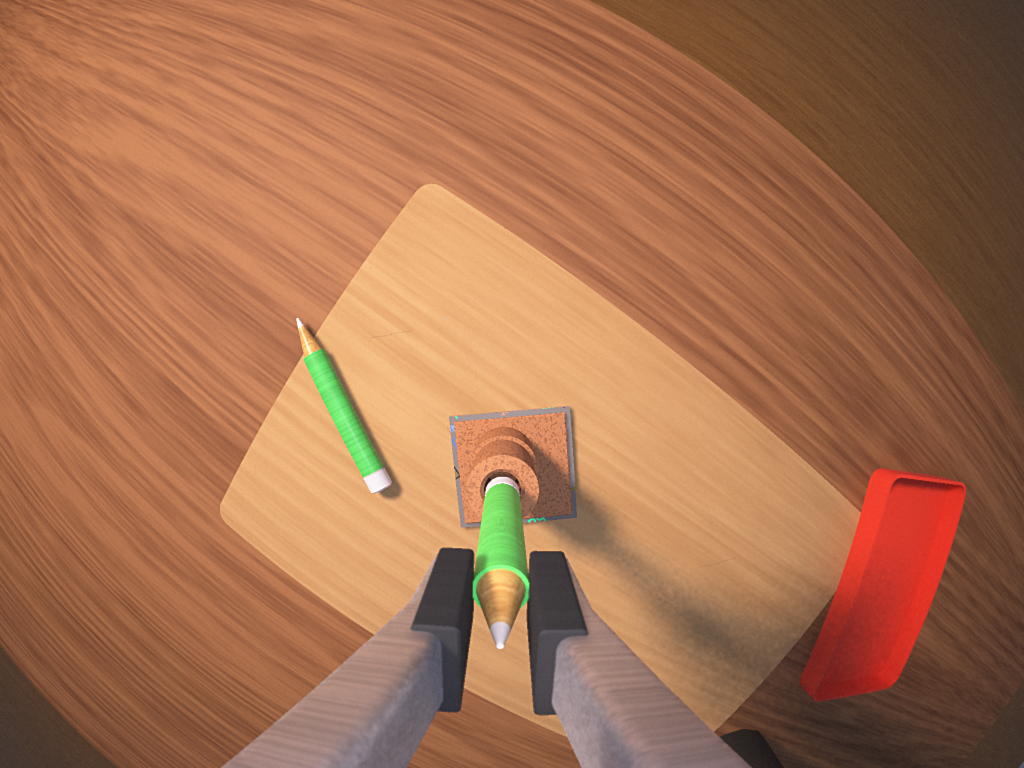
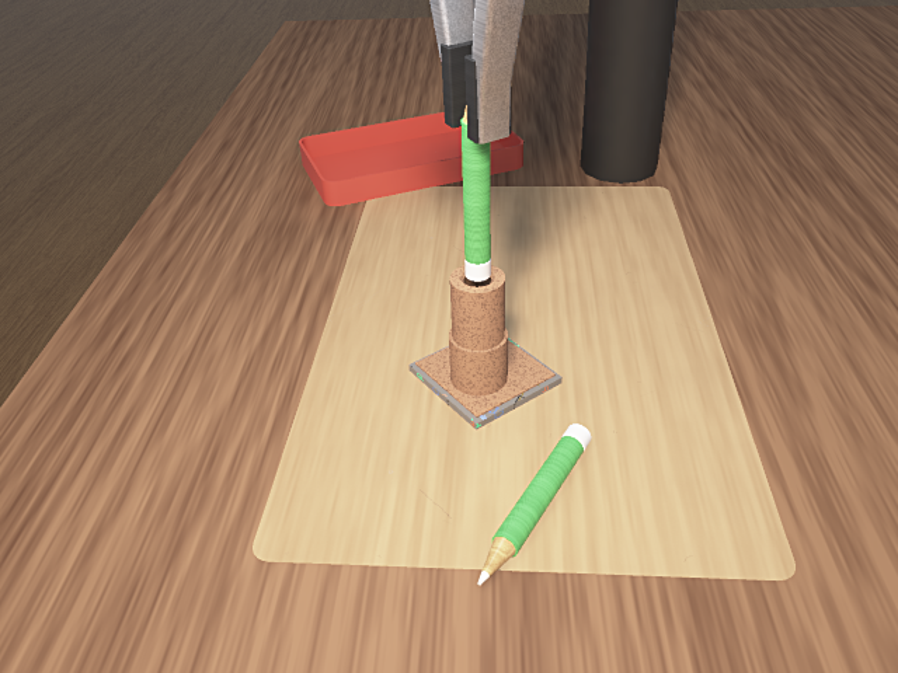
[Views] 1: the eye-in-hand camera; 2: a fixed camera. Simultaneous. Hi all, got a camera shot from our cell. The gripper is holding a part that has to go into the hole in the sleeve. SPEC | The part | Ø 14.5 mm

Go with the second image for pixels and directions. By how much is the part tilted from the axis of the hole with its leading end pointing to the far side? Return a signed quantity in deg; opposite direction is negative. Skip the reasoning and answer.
0
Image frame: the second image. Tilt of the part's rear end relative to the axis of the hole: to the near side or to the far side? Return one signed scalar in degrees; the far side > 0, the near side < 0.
0
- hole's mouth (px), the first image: (502, 490)
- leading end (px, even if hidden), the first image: (502, 492)
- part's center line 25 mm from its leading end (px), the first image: (502, 510)
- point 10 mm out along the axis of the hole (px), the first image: (502, 497)
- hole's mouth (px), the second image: (477, 277)
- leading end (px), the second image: (478, 275)
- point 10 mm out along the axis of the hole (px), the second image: (477, 262)
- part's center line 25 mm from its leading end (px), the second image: (477, 236)
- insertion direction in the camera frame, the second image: [0.03, 0.80, 0.60]
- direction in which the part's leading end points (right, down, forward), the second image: [0.04, 0.80, 0.60]
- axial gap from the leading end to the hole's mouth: 1.1 mm
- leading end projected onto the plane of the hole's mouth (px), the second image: (478, 277)
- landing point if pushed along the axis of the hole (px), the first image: (502, 491)
